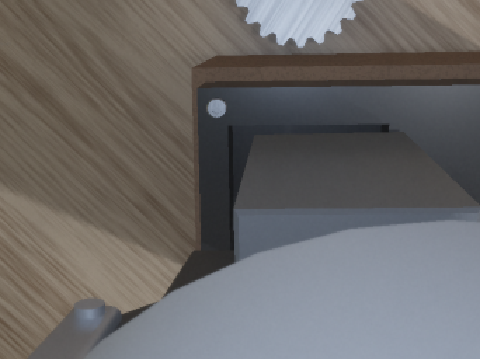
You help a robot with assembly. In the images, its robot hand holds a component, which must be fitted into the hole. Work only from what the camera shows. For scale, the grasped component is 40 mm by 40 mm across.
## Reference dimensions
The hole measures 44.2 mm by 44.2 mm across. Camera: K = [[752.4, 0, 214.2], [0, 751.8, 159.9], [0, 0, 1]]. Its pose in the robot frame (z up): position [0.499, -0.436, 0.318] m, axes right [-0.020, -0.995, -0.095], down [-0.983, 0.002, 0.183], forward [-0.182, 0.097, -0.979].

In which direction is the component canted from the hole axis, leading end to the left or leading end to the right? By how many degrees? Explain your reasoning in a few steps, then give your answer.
Leading end at [328, 204]
20 mm back along its center line: [333, 223]
If it were straight, that would be at [333, 223]
The difference has a component of 0.0 px to the right
At about 4.03 px/mm, that's 0.0 / 4.03 = 0.0 mm
Its rear end leans asin(0.0 / 20) = 0° that way
=> 0 deg

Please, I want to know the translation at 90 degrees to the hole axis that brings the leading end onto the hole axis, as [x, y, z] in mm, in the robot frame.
[-0.2, 5.8, 0.0]

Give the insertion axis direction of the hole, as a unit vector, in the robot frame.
[0.00, 0.00, -1.00]

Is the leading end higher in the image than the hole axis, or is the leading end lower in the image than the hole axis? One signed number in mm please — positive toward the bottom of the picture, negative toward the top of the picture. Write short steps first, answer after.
Leading end at [328, 204], hole at [307, 202]
Gap along the axis ≈ 2.9 mm
Pushed straight in, it lands at [328, 201]
Its miss has a component of 1.2 px toward the top of the picture
Scale that way ≈ 3.46 px/mm
Offset = 1.2 / 3.46 = 0.3 mm
=> -0.3

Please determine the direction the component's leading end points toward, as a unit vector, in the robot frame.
[0.00, 0.00, -1.00]

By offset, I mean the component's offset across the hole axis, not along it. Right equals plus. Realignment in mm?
-5.8 mm

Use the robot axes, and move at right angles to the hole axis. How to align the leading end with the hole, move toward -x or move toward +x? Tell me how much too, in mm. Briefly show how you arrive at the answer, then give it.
Move to the right ≈ -5.8 mm, along [-0.02, -1.00, 0.00]
Move toward the bottom of the picture ≈ 0.3 mm, along [-1.00, 0.02, 0.00]
x: -5.8 × -0.02 + 0.3 × -1.0 = -0.2 mm
=> -x, 0.2 mm
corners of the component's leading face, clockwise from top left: [257, 137], [400, 134], [398, 270], [260, 270]
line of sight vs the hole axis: 14 deg
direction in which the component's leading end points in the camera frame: [0.09, -0.18, 0.98]
